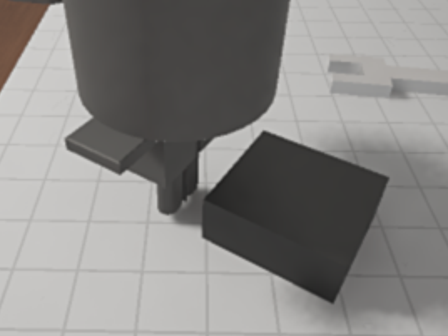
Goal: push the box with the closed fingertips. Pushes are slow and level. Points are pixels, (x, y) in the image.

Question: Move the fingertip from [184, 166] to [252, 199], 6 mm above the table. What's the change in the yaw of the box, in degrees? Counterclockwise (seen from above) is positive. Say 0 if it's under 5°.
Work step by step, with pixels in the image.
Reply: In the image, it goes mostly right.
The center of mass is at [294, 207]. Projected to the push's height, it's at [292, 218].
The push's line passes through the center of mass.
Pushing right, through the center of mass, slides it with almost no turn.
Answer: 0
